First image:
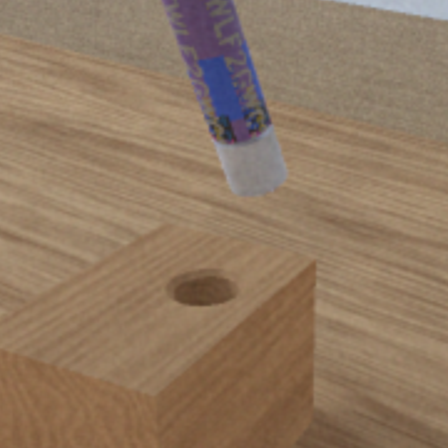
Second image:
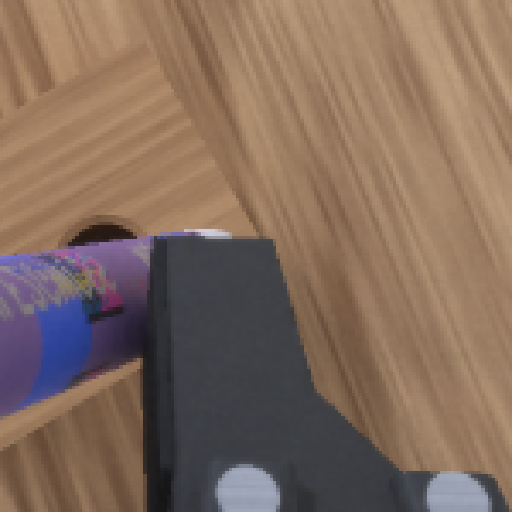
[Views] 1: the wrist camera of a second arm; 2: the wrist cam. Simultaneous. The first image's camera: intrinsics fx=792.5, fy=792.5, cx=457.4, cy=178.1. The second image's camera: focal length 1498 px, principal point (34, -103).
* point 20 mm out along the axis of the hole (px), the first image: (202, 193)
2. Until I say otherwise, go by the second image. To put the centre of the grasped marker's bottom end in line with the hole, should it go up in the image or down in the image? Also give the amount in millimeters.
down, 1 mm
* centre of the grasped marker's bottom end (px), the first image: (260, 184)
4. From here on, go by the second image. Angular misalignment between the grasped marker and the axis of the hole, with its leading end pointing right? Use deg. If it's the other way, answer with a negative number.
18
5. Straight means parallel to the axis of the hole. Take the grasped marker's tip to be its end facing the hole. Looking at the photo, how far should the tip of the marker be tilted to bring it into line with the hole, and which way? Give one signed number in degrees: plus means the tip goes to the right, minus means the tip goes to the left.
-18°
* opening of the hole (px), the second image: (106, 271)
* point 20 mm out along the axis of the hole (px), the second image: (110, 281)
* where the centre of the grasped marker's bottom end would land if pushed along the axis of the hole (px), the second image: (197, 266)
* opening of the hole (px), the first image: (206, 286)
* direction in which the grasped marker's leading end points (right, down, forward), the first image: [0.15, 0.83, 0.54]
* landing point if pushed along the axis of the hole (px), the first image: (261, 269)
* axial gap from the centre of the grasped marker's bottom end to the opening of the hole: 19 mm
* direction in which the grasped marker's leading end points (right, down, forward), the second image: [0.32, 0.18, 0.93]
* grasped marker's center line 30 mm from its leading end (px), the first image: (213, 46)
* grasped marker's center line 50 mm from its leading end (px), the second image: (98, 306)
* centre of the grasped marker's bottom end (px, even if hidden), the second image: (210, 275)
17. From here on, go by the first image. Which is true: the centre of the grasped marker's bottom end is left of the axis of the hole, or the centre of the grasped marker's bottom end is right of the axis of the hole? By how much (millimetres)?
right, 11 mm
